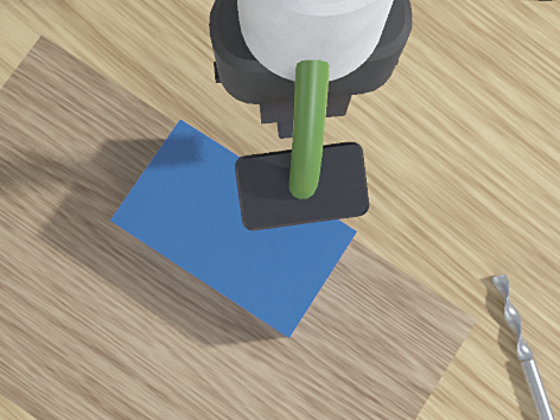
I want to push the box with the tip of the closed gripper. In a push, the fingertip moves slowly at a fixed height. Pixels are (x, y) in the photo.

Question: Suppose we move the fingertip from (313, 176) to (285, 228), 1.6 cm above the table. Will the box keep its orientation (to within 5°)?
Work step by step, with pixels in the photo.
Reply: In the photo, it goes mostly down.
The center of mass is at (235, 231).
The push's line passes right of the center of mass.
Pushing down, right of the center of mass, turns it clockwise.
Answer: No.
